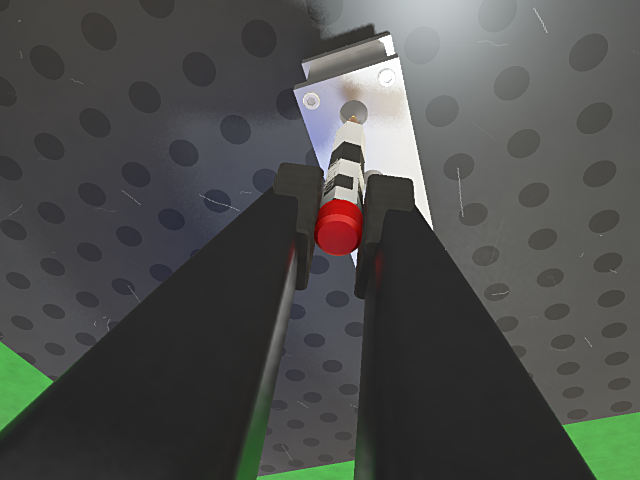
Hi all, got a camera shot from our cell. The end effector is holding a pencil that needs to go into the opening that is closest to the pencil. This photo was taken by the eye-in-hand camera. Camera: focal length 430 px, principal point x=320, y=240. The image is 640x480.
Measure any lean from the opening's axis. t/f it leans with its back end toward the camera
true
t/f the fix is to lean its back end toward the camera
false
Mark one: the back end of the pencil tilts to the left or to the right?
left
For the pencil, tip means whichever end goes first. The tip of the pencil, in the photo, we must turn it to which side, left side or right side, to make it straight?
left
